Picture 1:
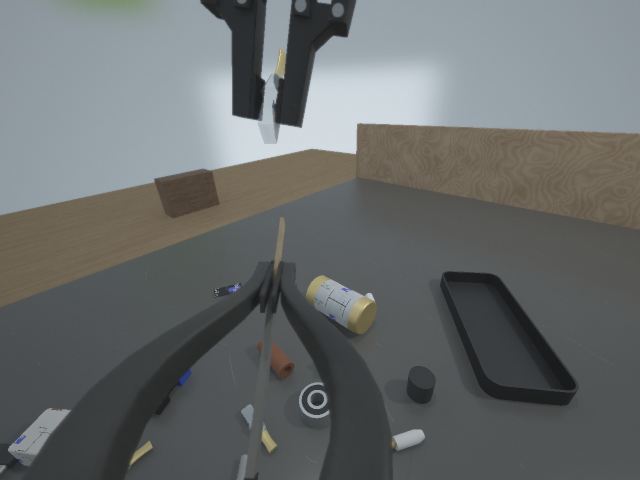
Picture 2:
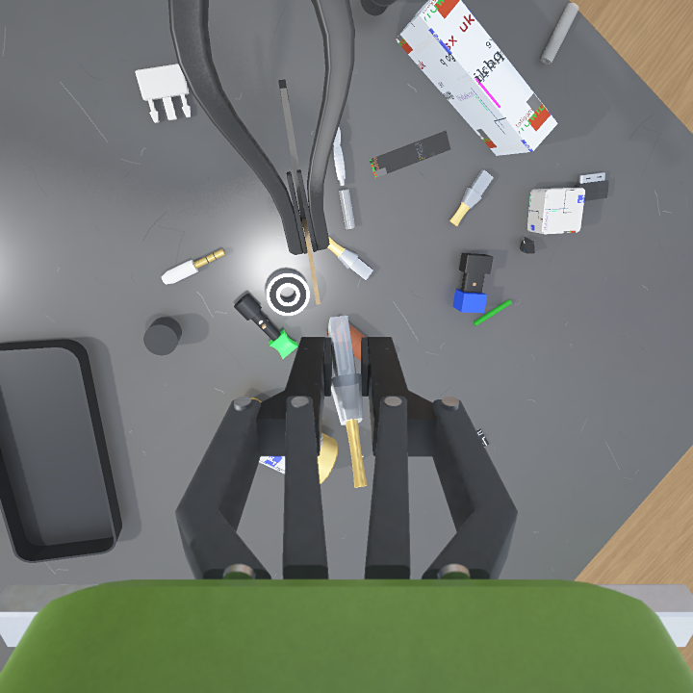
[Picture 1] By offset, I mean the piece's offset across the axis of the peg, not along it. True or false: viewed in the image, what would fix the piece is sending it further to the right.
True
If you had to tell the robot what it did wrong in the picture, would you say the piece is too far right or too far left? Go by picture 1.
I'd say it's too far left.
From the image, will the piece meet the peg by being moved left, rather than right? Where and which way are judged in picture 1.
No
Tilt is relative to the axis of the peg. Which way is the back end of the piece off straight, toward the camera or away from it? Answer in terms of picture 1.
Toward the camera, by 5°.
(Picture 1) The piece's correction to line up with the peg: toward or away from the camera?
Away
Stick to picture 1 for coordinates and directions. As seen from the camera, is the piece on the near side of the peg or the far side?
near
